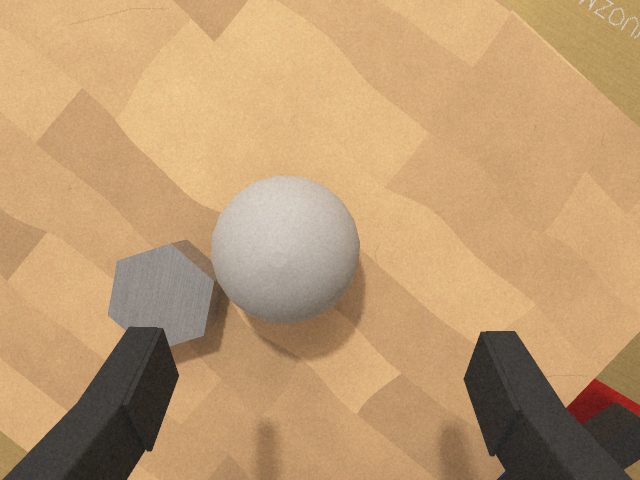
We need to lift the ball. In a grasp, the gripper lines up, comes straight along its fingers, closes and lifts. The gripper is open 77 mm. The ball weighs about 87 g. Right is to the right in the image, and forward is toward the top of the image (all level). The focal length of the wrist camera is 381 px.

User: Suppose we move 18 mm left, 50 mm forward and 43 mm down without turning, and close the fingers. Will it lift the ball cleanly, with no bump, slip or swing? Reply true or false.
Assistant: false

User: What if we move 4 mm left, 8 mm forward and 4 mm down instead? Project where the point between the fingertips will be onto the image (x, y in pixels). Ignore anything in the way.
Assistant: (307, 319)

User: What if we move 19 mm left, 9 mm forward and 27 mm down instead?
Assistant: (264, 296)

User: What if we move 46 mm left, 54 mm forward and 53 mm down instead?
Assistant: (202, 163)

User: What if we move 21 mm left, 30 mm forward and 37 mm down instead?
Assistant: (260, 230)

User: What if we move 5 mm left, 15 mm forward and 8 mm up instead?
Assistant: (300, 305)

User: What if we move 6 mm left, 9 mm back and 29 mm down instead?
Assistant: (302, 346)

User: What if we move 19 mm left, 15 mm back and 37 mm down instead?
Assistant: (267, 354)

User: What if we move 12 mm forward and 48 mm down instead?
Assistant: (321, 275)
